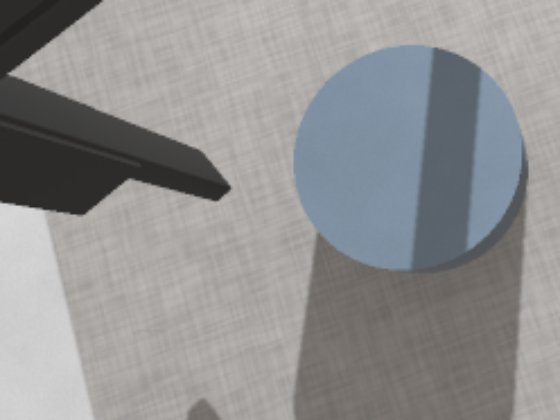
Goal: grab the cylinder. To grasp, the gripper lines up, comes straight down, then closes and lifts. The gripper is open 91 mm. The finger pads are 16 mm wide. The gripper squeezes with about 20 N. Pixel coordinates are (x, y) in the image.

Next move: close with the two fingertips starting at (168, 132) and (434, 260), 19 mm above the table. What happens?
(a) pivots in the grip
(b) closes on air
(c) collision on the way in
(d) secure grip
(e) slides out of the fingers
c
